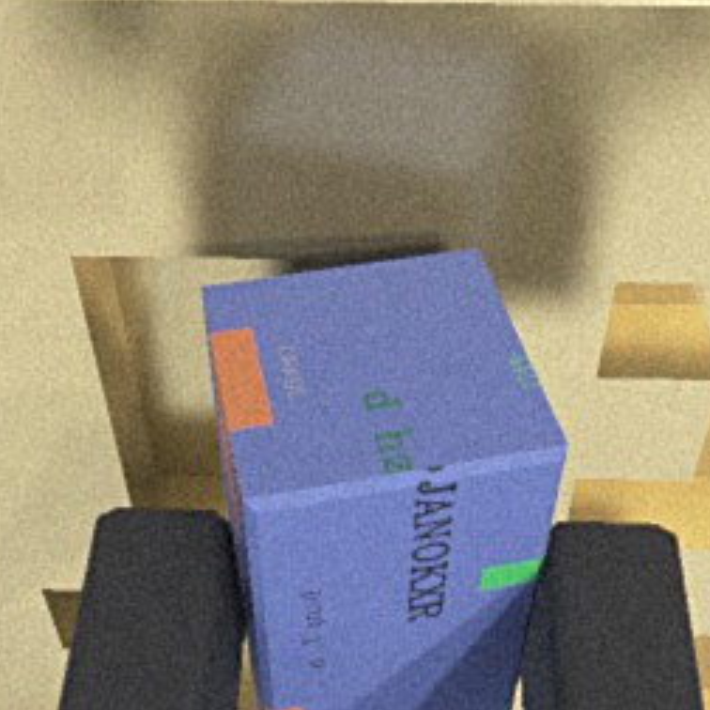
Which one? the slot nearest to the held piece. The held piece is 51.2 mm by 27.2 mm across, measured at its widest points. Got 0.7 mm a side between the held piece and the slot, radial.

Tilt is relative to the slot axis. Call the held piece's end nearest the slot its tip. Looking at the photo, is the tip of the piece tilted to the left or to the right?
To the left.
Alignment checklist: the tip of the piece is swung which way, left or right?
left
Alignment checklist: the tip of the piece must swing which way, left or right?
right
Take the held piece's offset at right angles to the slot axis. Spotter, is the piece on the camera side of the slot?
Yes
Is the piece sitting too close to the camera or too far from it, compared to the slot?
Too close
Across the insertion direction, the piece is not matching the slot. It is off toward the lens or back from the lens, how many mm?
Toward the lens, 9.6 mm.
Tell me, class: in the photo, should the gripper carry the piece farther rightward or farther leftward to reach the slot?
It should carry it farther leftward.
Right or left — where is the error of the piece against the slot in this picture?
Right
